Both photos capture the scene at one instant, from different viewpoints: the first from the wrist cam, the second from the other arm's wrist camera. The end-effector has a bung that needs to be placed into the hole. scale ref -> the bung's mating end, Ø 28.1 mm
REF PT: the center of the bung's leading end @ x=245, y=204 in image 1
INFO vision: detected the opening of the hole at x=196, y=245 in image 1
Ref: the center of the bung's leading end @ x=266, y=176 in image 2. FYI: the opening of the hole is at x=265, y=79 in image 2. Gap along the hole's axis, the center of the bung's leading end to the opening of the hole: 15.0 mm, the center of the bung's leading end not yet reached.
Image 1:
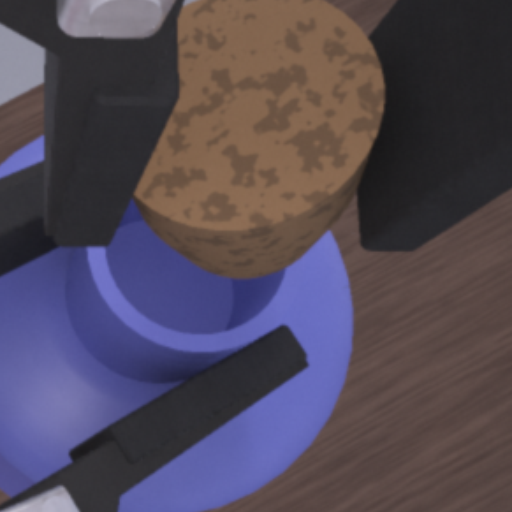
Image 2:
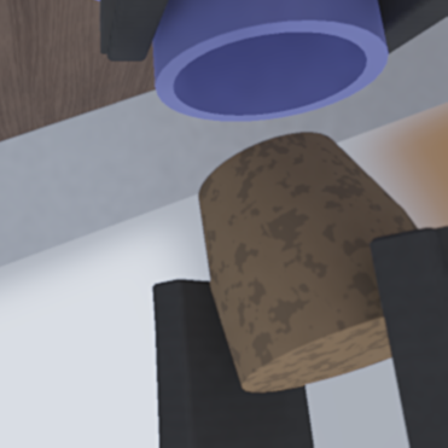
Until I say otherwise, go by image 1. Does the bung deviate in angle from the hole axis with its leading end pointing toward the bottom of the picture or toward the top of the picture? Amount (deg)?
3 deg down
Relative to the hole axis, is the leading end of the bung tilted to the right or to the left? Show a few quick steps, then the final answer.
Leading end at x=245, y=204
20 mm back along its center line: x=240, y=137
If it were straight, that would be at x=301, y=141
The difference has a component of 56.9 px to the left
At about 8.41 px/mm, that's 56.9 / 8.41 = 6.8 mm
Its back end leans asin(6.8 / 20) = 20° that way, so its leading end points to the right
Answer: right
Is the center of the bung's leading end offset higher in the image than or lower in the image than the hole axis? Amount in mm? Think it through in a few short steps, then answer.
Leading end at x=245, y=204, hole at x=196, y=245
Gap along the axis ≈ 15.0 mm
Pushed straight in, it lands at x=214, y=240
Its miss has a component of 5.1 px toward the top of the picture
Scale that way ≈ 6.08 px/mm
Offset = 5.1 / 6.08 = 0.8 mm
Answer: 0.8 mm higher
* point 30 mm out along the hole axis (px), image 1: x=262, y=165
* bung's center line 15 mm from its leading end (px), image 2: x=310, y=264
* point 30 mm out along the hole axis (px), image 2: x=290, y=272
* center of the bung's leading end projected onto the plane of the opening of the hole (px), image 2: x=255, y=88
